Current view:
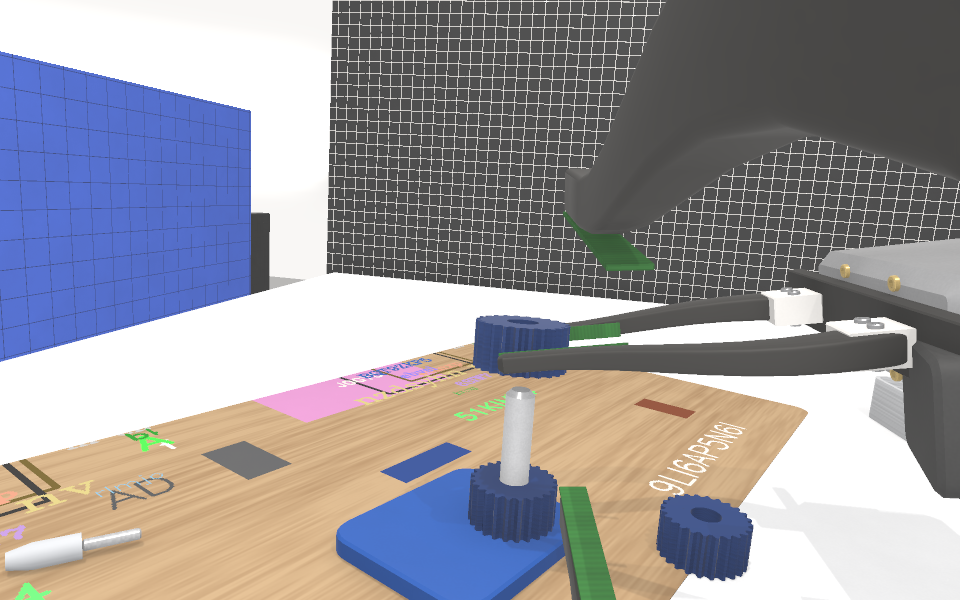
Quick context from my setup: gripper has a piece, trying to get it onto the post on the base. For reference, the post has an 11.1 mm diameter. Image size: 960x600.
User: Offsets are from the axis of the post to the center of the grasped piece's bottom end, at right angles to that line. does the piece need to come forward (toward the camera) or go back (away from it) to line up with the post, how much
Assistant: back, 8 mm
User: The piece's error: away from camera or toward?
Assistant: Toward the camera.
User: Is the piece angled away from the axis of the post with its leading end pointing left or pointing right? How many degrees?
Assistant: 0°
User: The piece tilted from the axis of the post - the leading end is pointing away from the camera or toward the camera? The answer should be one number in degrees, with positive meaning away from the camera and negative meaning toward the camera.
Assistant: -4
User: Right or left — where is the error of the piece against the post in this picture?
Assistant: Left
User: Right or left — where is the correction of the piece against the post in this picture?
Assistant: Right
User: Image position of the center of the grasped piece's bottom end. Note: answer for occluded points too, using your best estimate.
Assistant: [519, 367]
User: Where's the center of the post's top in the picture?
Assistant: [521, 389]
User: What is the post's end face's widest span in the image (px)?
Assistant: 19 px
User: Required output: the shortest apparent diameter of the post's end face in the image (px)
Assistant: 6 px
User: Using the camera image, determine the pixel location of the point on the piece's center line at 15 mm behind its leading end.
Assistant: [522, 326]
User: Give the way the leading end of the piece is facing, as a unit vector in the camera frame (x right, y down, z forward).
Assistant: [-0.07, 0.99, 0.10]
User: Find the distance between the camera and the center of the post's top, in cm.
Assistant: 24.1 cm
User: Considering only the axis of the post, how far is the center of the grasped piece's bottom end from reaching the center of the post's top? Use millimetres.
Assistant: 11 mm
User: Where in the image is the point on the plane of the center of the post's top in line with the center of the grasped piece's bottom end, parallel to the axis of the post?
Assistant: [517, 396]
